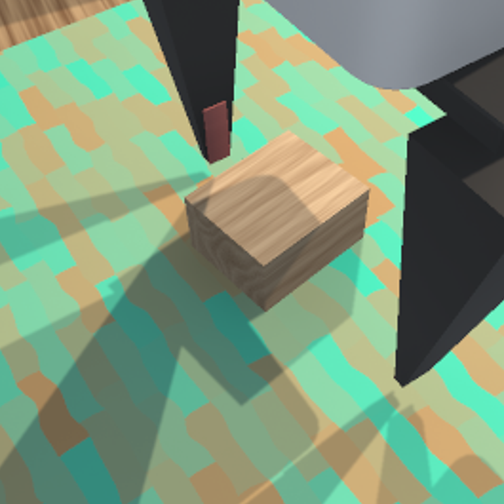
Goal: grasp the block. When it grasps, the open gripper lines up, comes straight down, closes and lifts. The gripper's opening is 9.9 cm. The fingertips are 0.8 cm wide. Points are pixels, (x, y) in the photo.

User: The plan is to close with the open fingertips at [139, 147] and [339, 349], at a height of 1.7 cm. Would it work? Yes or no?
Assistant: Yes
